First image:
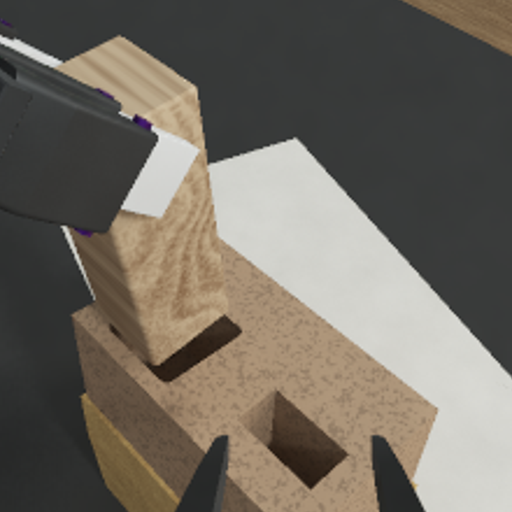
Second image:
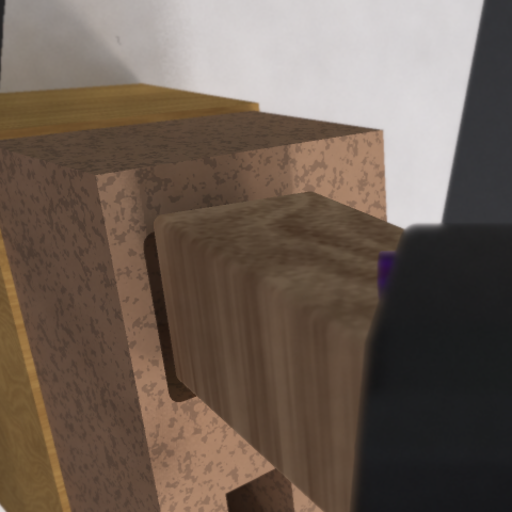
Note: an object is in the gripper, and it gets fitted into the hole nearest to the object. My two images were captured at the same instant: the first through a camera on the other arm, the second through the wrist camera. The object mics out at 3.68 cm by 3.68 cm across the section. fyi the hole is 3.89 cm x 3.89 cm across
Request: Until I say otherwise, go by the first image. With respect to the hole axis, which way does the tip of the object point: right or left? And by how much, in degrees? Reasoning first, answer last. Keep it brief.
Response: Tip at (164, 310)
50 mm back along its center line: (142, 226)
If it were straight, that would be at (158, 212)
The difference has a component of 17.0 px left
At about 2.99 px/mm, that's 17.0 / 2.99 = 5.7 mm
Its tail end leans asin(5.7 / 50) = 7° that way, so its tip points right
Answer: Right, 7 deg
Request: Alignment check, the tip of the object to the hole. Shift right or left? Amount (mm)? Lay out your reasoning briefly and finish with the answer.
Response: Tip at (164, 310), hole at (175, 328)
Gap along the axis ≈ 6.4 mm
Pushed straight in, it lands at (165, 321)
Its miss has a component of 9.7 px left
Scale that way ≈ 2.57 px/mm
Offset = 9.7 / 2.57 = 3.8 mm
Answer: Right, 3.8 mm
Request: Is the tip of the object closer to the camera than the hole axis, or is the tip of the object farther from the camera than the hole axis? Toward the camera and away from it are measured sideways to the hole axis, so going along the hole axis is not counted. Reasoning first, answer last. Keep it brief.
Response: The first image: tip at (164, 310), hole at (175, 328)
The second image: tip at (246, 284), hole at (235, 300)
Let g be the gap along the axis, d the offset away from the first image's camera, and s the offset to the right in the first image
s ≈ -3.8 mm
In the first image it looks 7.2 mm out along the axis: 0.66 g + 0.75 d + 0.01 s = 7.2
In the second image it looks -4.2 mm across the axis (down is positive): -1.0 d + 0.03 s = -4.2
Solving: g = 6.3 mm, d = 4.1 mm
Answer: Farther
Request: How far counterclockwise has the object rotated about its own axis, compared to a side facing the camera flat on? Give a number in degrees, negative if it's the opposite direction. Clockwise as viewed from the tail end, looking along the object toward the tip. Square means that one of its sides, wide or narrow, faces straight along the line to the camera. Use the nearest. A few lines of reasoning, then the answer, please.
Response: Across its tip, its midline runs from (128, 337) to (198, 285)
Square to the camera, that would run from (120, 322) to (207, 298)
So it's rolled about 26° counterclockwise
Answer: 26
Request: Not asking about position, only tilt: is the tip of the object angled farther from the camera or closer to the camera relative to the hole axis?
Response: Farther
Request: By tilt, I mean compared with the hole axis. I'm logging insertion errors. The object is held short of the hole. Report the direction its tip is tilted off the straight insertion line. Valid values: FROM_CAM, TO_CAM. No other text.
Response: FROM_CAM
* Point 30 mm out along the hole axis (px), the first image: (172, 274)
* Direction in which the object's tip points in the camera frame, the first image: [0.00, 0.65, 0.76]
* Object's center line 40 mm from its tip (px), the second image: (345, 345)
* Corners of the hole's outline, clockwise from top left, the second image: (140, 234), (296, 200), (309, 351), (171, 406)
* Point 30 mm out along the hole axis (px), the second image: (321, 333)
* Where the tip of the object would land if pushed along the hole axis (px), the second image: (229, 277)
